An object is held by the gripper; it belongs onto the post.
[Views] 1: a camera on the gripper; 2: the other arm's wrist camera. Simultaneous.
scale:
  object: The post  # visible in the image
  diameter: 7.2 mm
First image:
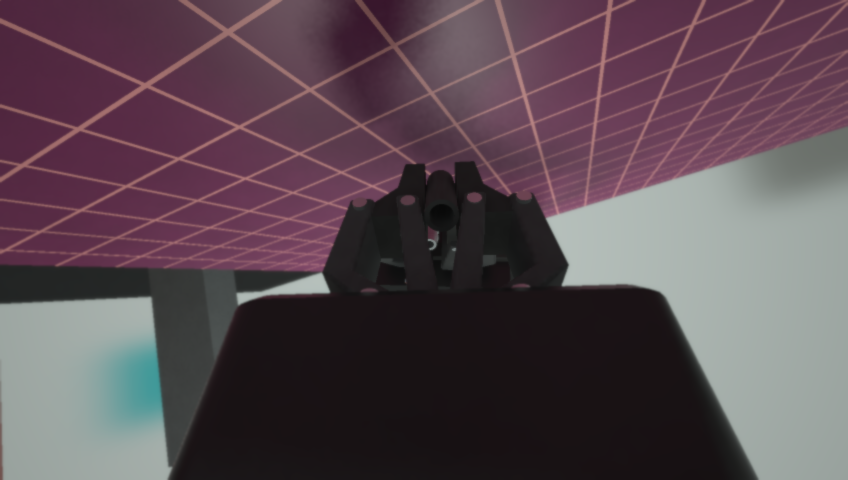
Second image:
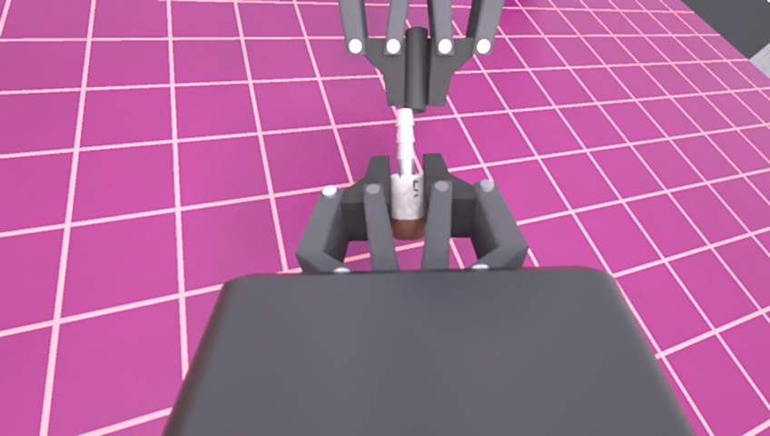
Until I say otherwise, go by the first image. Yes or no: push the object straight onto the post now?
No. Swing the object's rear end 2 deg left and 9 deg farther from the camera, pivoting on its leading end. Shift the object 1.5 mm left and 29.8 mm farther from the camera. Then guide it straight on.
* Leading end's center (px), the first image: (440, 182)
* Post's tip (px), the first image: (429, 244)
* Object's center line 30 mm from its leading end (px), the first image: (441, 209)
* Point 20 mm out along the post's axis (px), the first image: (426, 273)
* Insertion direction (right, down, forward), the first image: [0.08, -0.55, 0.83]
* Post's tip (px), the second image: (404, 109)
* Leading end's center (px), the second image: (415, 111)
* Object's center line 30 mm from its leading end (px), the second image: (416, 43)
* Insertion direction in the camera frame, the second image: [0.05, 0.97, 0.23]
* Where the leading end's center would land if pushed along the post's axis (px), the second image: (415, 113)
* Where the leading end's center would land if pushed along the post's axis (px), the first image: (440, 181)
